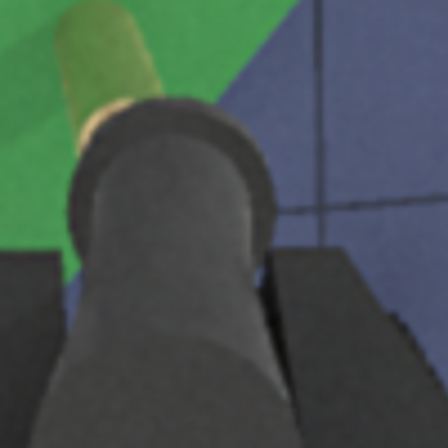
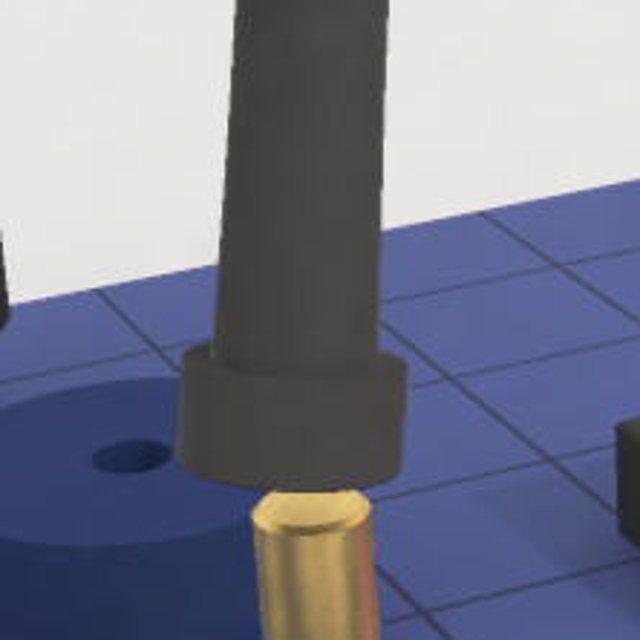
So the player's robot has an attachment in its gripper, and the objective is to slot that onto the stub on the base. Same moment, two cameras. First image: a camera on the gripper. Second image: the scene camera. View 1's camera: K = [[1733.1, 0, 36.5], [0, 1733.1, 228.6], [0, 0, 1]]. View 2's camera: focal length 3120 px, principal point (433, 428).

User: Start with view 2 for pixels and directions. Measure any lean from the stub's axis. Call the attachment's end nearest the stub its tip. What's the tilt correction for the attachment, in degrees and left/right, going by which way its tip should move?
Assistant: 7° right
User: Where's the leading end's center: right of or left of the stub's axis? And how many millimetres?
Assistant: 1 mm left
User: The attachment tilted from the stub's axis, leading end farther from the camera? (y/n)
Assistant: no
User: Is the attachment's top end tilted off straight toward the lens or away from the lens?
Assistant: Away from the lens, 10 degrees.
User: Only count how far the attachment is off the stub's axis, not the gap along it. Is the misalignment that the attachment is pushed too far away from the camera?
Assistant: No
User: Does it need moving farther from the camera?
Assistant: Yes.
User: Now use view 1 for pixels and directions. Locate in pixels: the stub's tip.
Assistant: (131, 152)
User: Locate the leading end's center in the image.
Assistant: (171, 194)
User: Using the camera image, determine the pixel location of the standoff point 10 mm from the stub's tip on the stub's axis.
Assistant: (142, 188)
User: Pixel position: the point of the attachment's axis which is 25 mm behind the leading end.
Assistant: (170, 253)
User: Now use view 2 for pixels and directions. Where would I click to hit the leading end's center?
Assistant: (290, 465)
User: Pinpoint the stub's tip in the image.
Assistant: (310, 503)
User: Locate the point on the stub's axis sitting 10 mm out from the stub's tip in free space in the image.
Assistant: (301, 390)
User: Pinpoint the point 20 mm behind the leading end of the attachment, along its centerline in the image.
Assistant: (301, 217)
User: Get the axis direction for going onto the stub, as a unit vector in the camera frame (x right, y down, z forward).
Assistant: [0.06, 0.92, 0.40]
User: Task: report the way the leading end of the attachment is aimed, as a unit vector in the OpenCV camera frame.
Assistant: [-0.06, 0.97, 0.23]
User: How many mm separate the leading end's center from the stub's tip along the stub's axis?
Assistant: 5 mm
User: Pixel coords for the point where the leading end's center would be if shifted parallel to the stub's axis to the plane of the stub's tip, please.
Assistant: (294, 524)
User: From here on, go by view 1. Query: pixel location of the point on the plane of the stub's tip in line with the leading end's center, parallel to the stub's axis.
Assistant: (164, 175)
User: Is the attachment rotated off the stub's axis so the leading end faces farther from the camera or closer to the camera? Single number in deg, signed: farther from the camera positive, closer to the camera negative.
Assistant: 11
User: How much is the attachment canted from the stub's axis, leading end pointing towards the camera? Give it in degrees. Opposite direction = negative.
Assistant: -11
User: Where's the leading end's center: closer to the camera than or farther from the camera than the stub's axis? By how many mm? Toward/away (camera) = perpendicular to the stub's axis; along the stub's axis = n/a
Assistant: 3 mm farther
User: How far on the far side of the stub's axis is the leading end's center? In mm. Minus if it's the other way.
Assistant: 3
